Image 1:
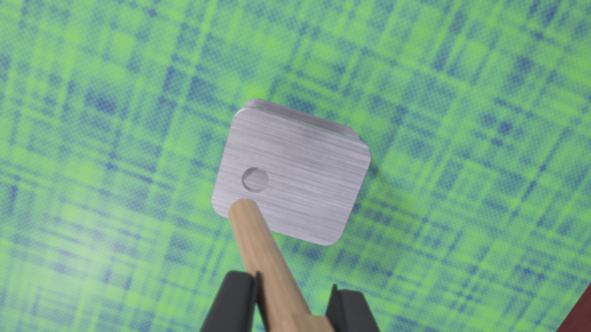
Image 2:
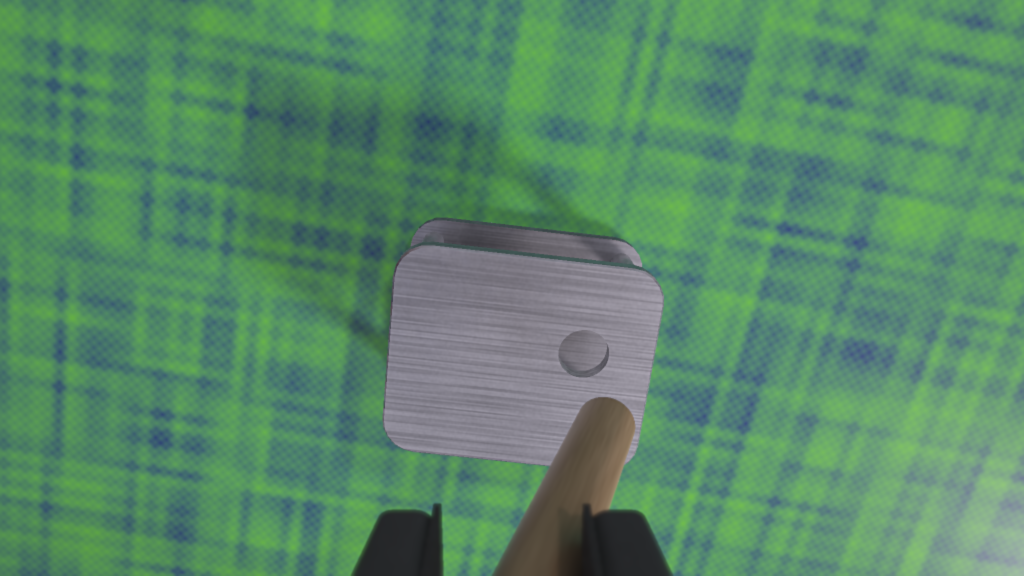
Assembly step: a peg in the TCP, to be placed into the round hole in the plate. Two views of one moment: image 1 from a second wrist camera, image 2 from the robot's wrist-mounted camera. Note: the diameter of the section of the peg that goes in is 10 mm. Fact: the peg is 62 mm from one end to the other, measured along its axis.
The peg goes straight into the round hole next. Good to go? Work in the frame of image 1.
No. Swing the peg's rear end 18° left, pivoting on its tip. Move the peg 0.7 mm right. Then guide it straight in.
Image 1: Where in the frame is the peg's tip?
[243, 212]
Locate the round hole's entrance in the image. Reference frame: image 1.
[255, 180]
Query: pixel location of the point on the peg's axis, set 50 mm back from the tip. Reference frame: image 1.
[289, 323]
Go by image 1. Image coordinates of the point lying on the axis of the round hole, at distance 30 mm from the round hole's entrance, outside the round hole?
[246, 209]
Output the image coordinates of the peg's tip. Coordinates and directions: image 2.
[605, 424]
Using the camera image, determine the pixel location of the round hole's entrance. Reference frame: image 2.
[583, 354]
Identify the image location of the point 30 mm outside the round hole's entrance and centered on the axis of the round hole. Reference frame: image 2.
[600, 417]
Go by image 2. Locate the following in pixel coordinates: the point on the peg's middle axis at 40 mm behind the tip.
[544, 567]
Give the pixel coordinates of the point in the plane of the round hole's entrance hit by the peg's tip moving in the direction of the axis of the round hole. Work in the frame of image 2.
[587, 353]
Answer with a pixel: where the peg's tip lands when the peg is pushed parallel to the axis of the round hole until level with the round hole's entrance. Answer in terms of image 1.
[253, 179]
